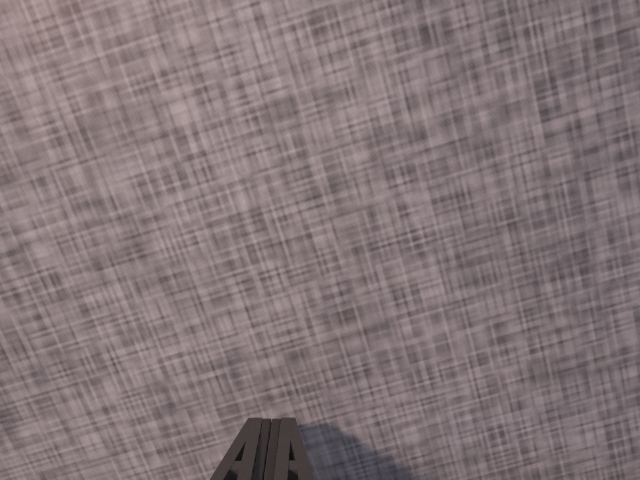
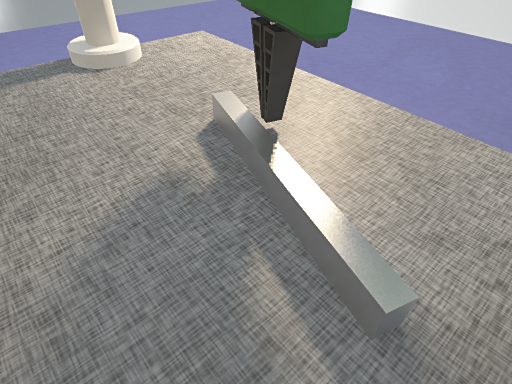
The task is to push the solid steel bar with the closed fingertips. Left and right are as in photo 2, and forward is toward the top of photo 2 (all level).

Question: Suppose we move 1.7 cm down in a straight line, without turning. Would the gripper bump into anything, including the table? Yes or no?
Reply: Yes
